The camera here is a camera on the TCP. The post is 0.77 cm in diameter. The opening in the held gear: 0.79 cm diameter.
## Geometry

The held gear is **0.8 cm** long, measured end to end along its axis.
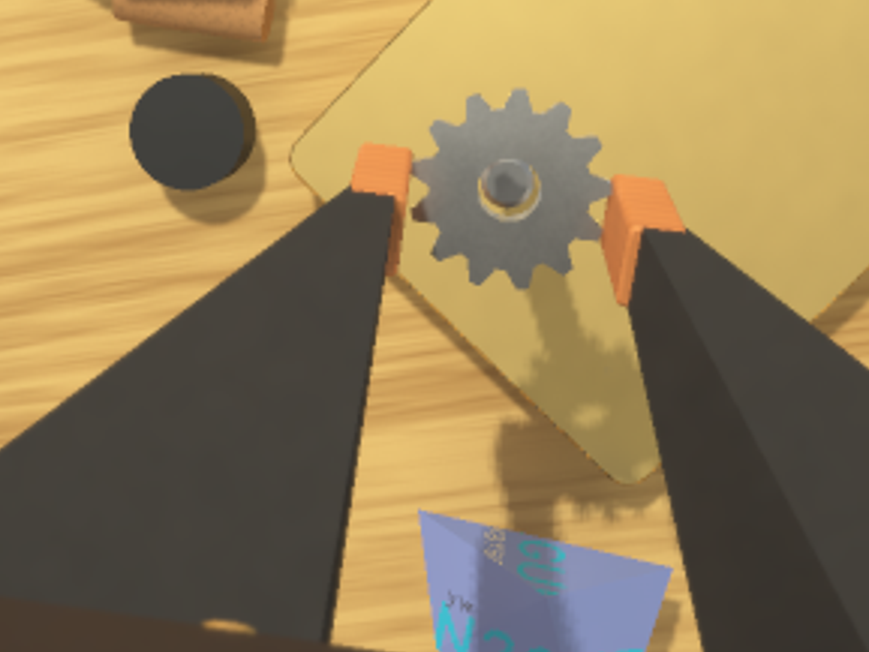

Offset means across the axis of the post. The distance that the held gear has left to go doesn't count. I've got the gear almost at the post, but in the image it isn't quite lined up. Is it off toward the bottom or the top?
top
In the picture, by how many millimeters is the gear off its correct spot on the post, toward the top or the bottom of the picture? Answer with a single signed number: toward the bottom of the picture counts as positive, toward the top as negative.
-1 mm
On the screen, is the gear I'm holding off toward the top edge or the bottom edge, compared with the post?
top
